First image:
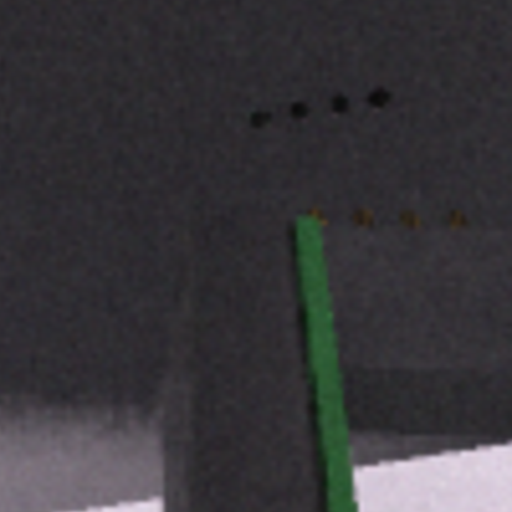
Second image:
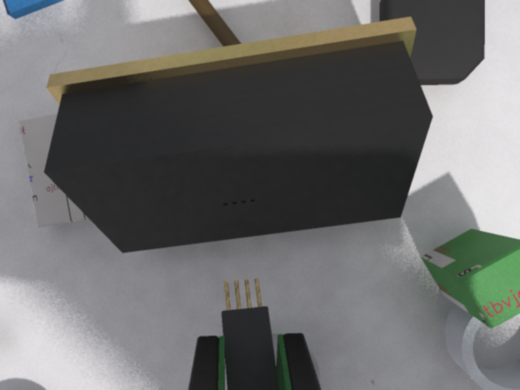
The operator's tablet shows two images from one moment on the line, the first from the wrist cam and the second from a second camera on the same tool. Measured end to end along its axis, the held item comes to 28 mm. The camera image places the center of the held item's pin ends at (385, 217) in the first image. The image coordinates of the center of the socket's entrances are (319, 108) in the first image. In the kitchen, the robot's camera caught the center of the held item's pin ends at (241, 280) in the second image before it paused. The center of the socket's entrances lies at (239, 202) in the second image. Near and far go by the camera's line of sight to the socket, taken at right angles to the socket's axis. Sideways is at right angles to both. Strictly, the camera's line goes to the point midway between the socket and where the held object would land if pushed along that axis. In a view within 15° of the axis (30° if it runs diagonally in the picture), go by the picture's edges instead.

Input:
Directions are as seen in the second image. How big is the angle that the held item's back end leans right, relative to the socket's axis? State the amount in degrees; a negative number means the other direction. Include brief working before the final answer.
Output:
Tip at (241, 280)
20 mm back along its center line: (250, 364)
If it were straight, that would be at (246, 364)
The difference has a component of 4.0 px right
At about 4.44 px/mm, that's 4.0 / 4.44 = 0.9 mm
Its back end leans asin(0.9 / 20) = 3° that way, so its tip points left
Final answer: +3

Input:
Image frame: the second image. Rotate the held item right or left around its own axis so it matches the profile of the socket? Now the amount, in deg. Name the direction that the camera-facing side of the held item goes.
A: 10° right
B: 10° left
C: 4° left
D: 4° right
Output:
B
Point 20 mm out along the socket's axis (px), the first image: (365, 204)
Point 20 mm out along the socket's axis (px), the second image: (243, 270)
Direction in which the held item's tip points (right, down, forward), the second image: [-0.12, -0.85, 0.51]
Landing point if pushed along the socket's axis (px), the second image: (236, 203)
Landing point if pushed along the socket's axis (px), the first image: (330, 106)
